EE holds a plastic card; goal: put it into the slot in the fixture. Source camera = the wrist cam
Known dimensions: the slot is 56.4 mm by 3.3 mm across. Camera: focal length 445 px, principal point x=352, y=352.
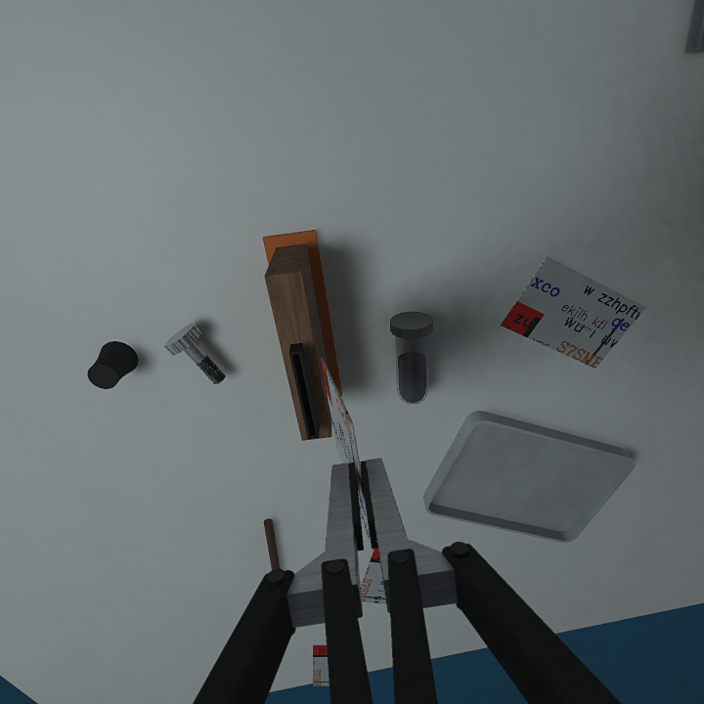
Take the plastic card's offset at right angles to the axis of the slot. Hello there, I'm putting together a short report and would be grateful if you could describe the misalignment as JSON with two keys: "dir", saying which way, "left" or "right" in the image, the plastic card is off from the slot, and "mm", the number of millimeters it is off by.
{"dir": "right", "mm": 13.8}
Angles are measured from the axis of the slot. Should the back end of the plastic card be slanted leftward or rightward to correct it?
It should be slanted leftward.
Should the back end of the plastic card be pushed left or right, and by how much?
Left, 8°
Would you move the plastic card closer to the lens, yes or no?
No
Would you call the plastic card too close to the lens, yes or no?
Yes
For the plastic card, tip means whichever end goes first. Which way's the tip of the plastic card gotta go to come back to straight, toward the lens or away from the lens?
Toward
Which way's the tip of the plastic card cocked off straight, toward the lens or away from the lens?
Away
